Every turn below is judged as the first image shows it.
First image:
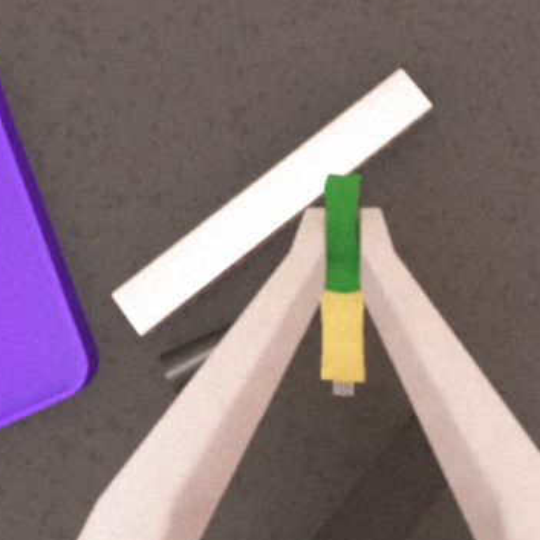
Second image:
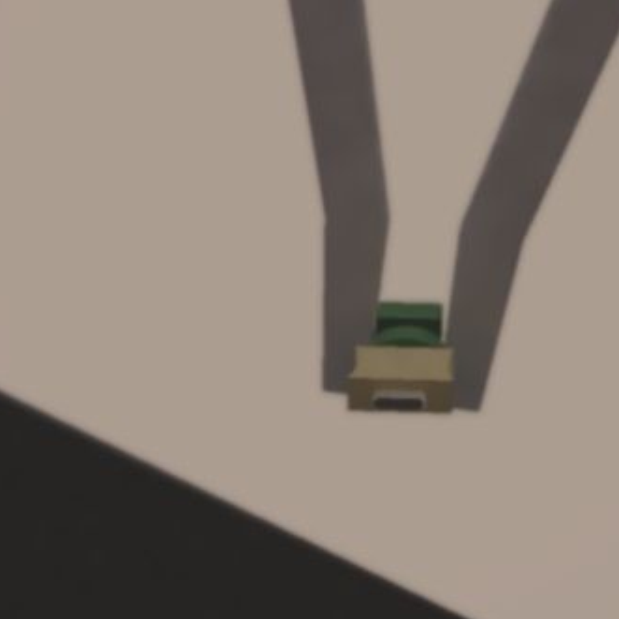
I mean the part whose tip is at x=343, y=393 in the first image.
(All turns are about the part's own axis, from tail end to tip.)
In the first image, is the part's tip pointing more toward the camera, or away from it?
away
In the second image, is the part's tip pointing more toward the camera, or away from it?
toward
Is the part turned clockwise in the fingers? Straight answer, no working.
yes
